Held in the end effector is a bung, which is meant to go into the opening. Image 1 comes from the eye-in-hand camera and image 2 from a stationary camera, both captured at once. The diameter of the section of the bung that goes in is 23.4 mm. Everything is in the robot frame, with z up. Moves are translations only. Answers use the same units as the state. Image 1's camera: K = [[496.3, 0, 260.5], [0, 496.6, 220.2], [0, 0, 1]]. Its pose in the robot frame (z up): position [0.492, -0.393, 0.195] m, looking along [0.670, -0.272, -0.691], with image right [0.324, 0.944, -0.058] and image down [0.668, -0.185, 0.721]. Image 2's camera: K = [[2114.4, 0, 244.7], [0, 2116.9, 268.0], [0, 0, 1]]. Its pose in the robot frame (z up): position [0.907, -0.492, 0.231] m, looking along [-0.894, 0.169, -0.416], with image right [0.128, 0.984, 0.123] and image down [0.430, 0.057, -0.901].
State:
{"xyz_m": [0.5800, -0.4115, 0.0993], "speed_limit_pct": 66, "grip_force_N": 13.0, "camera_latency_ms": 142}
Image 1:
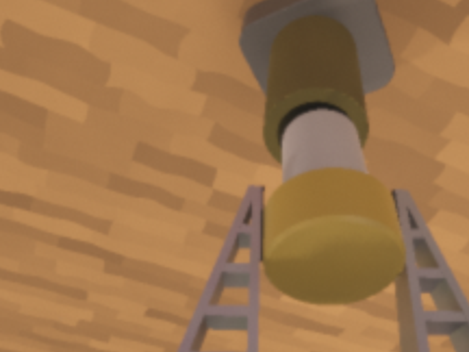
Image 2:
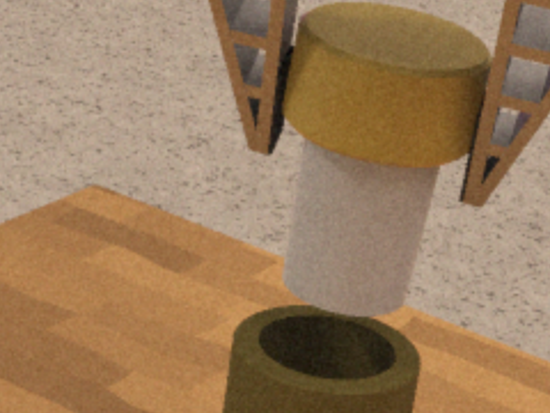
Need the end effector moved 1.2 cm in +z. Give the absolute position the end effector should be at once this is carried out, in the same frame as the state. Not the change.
[0.5800, -0.4115, 0.1113]
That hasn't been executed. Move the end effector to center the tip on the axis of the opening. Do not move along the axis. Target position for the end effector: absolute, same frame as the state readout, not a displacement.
[0.5842, -0.4138, 0.0993]
